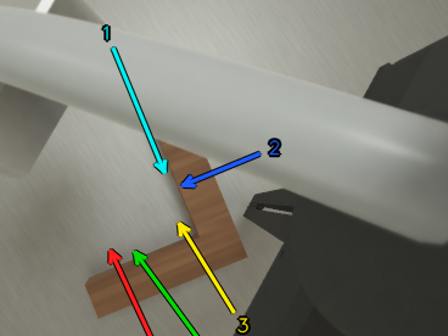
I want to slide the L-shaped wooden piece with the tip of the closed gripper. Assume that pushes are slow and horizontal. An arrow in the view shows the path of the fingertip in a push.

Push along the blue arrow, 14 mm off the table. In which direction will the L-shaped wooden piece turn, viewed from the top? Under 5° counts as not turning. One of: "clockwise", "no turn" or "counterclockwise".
counterclockwise
